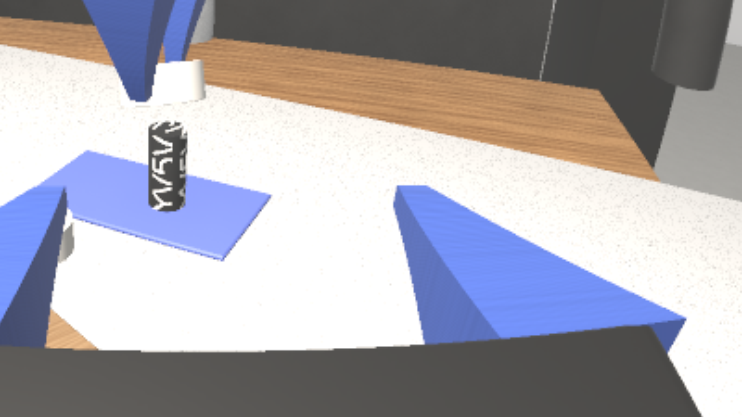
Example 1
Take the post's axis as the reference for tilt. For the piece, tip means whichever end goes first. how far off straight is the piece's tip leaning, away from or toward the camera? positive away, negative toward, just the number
-18°
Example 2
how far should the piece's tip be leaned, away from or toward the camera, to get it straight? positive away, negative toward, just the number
+18°
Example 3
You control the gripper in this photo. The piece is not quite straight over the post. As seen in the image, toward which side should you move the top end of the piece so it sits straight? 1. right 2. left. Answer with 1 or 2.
1
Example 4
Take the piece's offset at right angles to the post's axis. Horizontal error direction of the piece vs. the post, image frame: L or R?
L
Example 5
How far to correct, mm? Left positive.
-2 mm
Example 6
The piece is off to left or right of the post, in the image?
Left
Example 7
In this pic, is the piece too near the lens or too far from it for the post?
Too near
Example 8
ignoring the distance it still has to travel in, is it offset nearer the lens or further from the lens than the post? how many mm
nearer the lens, 34 mm
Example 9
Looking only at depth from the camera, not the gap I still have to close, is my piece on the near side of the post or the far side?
It's on the near side.
